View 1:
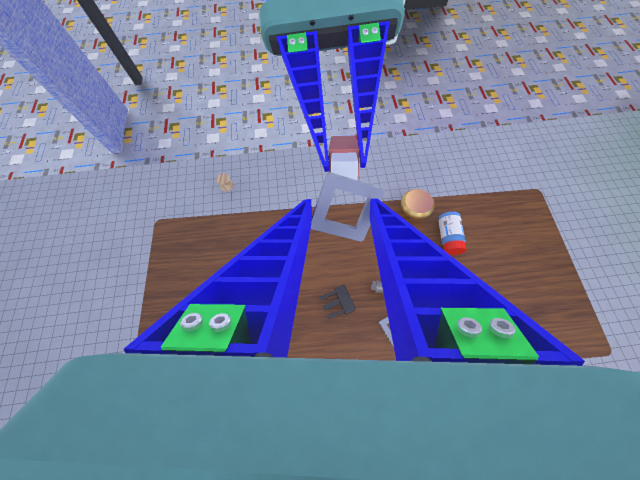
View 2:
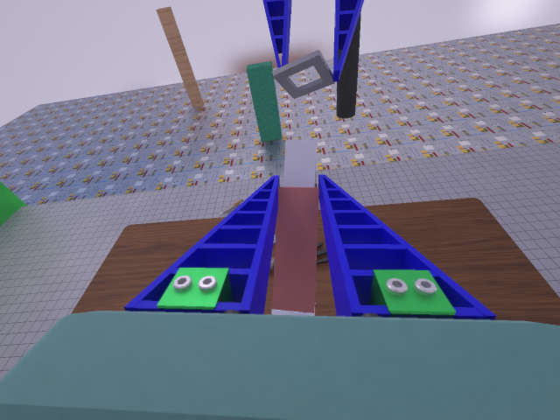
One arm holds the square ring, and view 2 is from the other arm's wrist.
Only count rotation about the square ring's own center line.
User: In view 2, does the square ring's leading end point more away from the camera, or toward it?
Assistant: toward

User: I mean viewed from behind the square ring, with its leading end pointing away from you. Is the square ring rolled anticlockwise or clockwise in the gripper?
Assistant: clockwise
